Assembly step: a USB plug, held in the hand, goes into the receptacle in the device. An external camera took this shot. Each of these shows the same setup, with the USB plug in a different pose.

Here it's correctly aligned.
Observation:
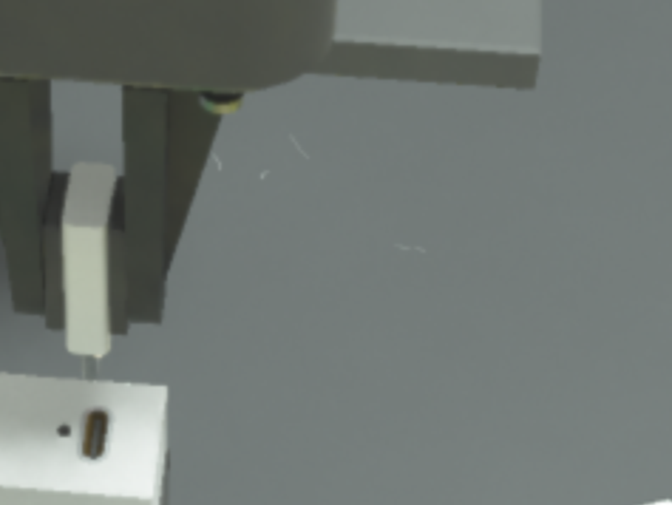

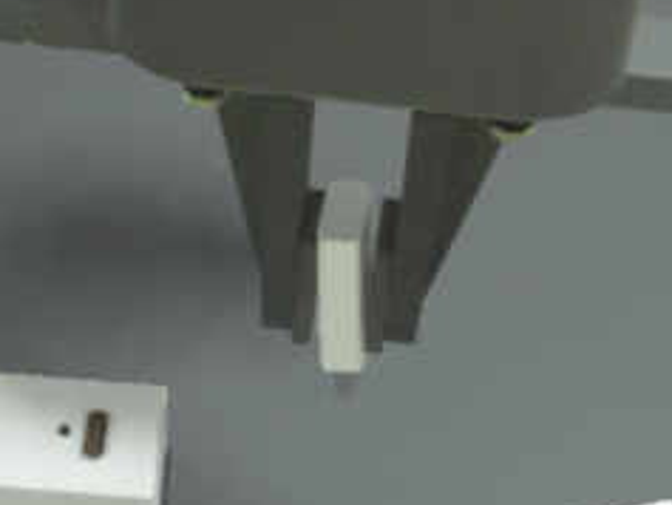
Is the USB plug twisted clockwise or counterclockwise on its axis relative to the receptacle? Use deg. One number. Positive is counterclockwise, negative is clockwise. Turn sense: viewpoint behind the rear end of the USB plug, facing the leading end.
-5.1
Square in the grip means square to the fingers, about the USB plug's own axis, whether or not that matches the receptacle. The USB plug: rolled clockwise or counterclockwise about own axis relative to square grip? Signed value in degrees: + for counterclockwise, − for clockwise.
-2.1
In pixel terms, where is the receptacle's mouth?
(95, 434)
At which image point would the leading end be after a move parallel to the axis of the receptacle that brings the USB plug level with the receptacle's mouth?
(341, 431)
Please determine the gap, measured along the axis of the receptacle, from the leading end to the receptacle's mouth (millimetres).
11.3

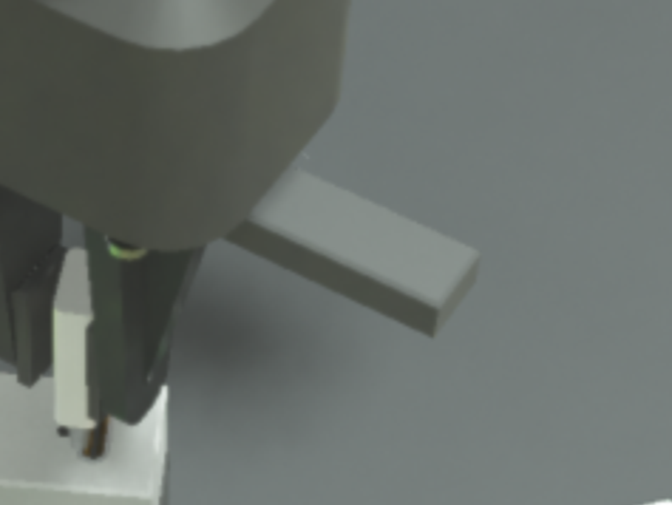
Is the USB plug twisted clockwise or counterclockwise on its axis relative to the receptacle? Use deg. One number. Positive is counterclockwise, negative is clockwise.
-3.3
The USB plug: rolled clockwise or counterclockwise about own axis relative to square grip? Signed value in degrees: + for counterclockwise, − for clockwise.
+23.0
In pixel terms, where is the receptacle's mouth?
(95, 434)
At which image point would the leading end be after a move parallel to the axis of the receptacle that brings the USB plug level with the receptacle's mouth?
(82, 429)
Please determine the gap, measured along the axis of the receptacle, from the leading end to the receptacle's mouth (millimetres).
0.3

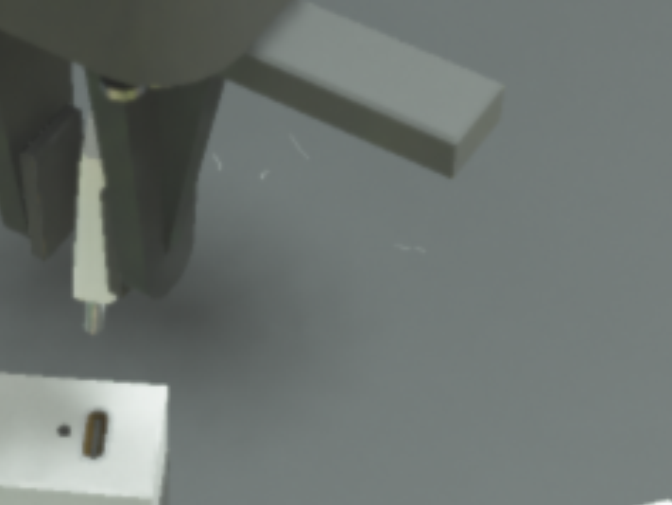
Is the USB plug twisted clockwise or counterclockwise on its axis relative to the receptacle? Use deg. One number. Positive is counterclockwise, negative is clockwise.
0.0
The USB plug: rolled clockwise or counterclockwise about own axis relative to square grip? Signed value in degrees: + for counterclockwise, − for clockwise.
+28.2
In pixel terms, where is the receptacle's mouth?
(95, 434)
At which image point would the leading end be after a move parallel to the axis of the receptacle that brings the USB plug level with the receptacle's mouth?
(98, 425)
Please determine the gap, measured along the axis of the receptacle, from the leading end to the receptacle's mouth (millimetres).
23.0

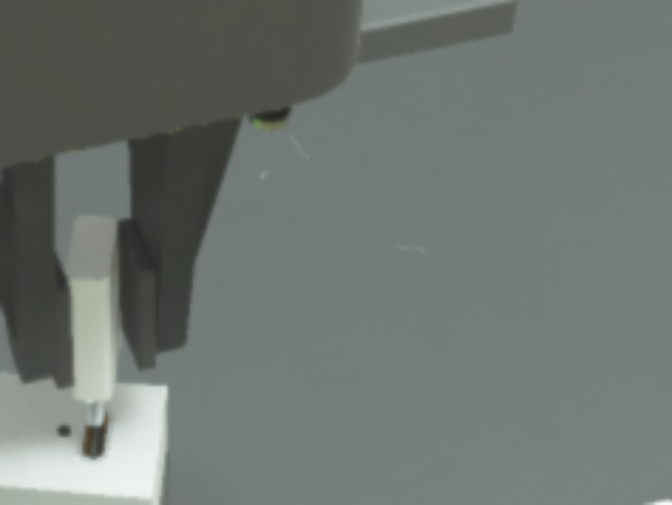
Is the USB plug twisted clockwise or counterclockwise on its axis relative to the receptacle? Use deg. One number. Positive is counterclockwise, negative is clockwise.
0.0
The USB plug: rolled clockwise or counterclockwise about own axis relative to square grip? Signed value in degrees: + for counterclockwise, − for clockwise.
-22.9
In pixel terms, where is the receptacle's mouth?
(95, 434)
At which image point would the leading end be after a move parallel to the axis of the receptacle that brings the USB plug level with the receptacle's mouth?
(97, 434)
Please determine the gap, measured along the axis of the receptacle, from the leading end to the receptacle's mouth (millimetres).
6.5
